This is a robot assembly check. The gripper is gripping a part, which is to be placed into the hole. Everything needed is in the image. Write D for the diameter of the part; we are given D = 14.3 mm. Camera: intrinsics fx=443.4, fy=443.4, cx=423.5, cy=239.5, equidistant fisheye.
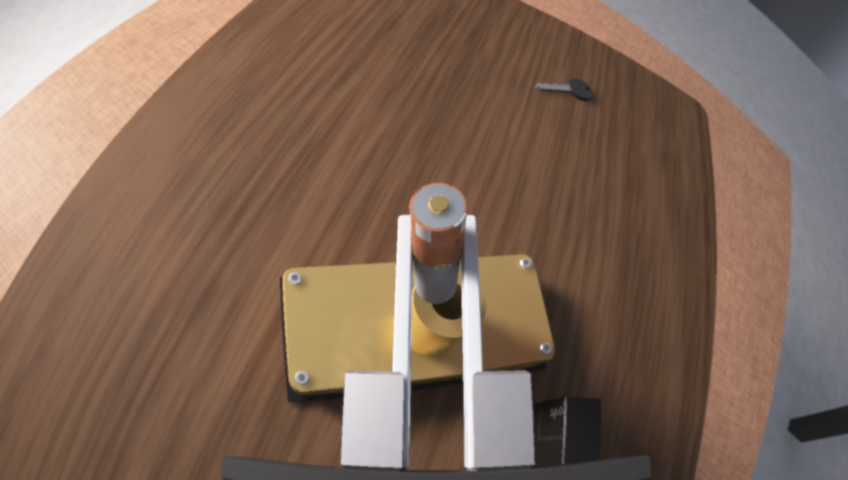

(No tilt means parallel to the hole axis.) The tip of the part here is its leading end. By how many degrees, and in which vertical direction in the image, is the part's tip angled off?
2° down

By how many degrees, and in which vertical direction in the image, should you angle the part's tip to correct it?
2° up

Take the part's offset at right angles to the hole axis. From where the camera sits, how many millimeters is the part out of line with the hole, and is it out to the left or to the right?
8 mm, to the left

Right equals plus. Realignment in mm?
8 mm

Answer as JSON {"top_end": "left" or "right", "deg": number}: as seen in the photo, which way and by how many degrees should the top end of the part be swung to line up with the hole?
{"top_end": "right", "deg": 13}

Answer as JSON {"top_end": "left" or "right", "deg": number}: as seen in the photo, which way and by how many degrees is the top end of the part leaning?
{"top_end": "left", "deg": 13}

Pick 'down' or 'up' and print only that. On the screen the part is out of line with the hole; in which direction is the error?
up
